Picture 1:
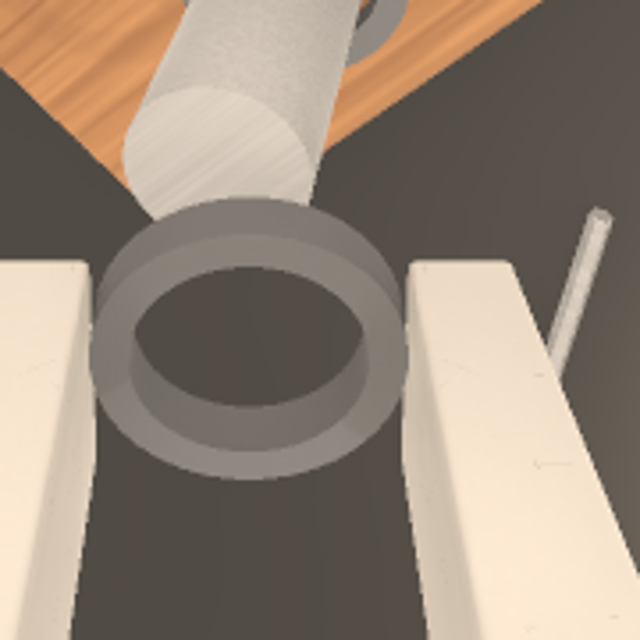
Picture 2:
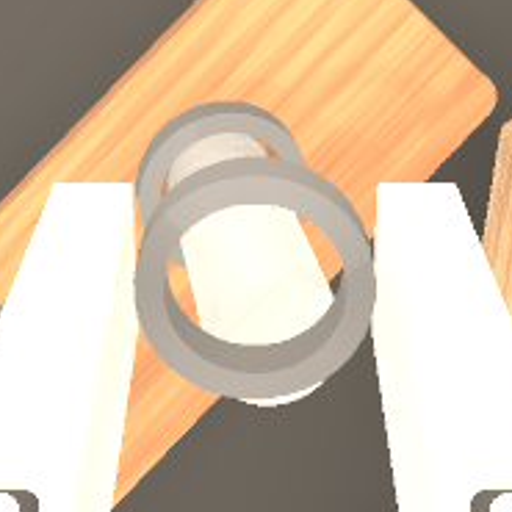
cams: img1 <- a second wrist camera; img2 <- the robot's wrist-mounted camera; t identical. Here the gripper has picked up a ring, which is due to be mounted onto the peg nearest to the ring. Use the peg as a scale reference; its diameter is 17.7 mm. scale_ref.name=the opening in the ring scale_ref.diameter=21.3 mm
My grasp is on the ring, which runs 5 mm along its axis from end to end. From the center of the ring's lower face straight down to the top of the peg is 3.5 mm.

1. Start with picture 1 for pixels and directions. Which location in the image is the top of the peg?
(216, 170)
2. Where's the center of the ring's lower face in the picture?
(248, 319)
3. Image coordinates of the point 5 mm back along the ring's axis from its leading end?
(248, 361)
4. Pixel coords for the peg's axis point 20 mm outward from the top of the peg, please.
(158, 328)
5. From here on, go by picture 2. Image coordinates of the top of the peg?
(278, 342)
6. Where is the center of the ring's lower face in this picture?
(254, 264)
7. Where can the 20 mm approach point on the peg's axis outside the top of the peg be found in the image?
(319, 458)
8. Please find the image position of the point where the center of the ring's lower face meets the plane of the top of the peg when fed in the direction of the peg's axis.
(249, 249)
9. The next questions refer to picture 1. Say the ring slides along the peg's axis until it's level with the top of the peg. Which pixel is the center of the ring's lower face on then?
(256, 293)
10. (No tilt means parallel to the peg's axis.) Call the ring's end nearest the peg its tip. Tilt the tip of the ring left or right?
Right
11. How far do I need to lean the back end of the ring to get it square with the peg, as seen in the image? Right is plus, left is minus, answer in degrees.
-11°
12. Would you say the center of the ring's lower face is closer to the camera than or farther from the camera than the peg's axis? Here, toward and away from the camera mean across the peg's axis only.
Farther
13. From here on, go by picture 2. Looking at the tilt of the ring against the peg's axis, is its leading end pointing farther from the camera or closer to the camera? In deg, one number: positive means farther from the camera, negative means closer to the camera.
4
